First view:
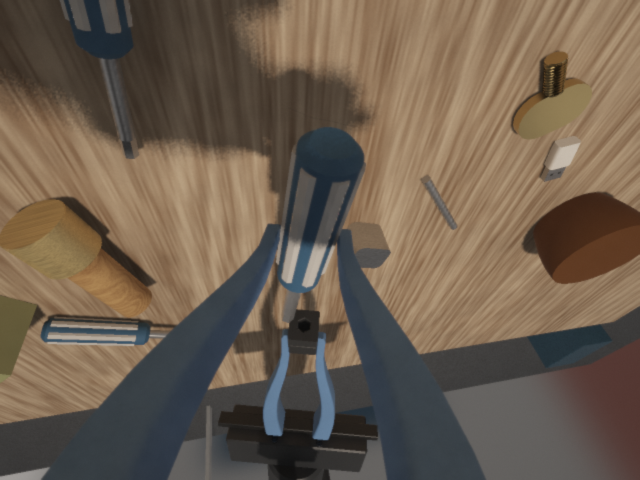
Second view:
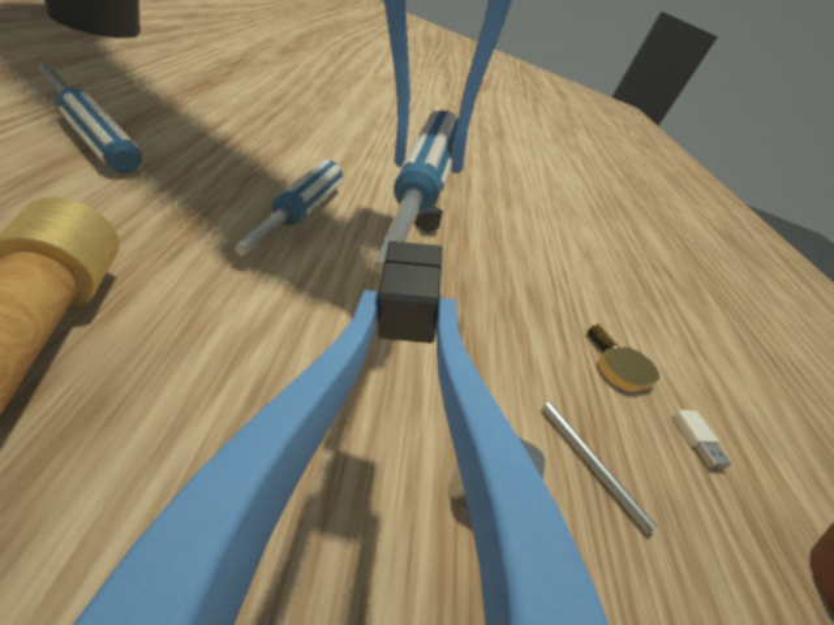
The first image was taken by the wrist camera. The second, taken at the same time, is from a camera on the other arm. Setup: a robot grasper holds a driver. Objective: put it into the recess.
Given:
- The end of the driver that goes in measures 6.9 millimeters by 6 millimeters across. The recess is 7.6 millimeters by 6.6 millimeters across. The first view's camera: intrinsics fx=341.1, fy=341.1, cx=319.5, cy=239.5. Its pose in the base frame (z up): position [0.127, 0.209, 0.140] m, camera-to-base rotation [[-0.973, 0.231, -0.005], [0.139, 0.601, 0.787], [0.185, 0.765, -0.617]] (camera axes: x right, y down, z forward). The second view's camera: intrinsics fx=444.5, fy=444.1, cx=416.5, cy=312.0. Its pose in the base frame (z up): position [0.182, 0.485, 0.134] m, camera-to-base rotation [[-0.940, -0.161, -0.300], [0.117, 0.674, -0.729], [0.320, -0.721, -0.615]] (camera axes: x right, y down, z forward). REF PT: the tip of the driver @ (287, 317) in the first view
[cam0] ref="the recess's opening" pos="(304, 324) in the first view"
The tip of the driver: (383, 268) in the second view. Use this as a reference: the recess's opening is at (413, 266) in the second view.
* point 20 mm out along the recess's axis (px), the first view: (304, 309)
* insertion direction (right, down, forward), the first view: [-0.05, 0.58, 0.81]
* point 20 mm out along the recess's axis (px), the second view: (418, 230)
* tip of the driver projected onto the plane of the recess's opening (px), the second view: (382, 271)
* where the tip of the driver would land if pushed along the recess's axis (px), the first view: (287, 318)
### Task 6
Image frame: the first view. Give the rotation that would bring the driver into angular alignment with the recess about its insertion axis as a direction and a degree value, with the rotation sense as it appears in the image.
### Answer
clockwise 17 deg
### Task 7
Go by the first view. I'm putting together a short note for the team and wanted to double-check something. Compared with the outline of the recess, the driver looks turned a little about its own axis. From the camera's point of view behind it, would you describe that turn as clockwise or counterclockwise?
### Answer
Counterclockwise
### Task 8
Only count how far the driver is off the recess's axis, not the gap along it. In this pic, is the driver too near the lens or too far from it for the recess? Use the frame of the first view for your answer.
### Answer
Too far
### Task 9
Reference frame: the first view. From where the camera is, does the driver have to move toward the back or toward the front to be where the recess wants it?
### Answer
front
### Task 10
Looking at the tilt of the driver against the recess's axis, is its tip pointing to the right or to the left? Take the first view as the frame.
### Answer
left
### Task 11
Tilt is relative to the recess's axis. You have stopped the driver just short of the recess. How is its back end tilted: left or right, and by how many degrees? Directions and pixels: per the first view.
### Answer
Right, 7°
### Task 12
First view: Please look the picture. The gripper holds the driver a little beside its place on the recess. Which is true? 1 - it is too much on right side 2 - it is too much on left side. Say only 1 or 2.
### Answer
2
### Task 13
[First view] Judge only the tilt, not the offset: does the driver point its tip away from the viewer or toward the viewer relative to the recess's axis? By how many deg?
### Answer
1° away
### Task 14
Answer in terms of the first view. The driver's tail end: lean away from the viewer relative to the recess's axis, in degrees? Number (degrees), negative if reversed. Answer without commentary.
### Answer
-1
